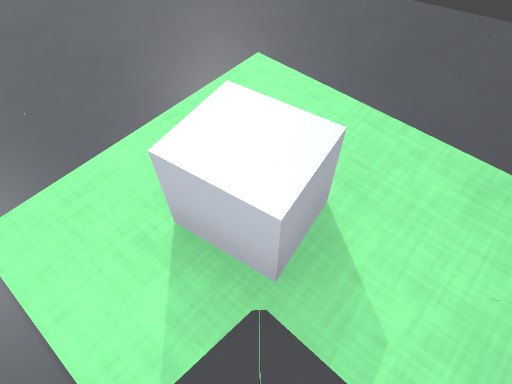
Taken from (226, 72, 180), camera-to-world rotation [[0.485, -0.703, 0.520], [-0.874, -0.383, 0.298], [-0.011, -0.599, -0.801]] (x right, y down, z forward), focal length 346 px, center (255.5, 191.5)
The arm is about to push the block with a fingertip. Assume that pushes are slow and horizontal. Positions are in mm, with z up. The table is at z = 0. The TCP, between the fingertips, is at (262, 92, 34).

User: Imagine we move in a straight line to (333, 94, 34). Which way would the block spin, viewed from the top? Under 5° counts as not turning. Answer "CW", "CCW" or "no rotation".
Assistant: no rotation

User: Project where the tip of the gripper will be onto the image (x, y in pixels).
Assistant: (321, 197)

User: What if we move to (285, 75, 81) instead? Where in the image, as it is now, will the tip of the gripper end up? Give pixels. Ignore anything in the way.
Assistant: (340, 245)

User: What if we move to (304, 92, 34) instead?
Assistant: (301, 245)

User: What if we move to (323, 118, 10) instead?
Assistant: (269, 219)
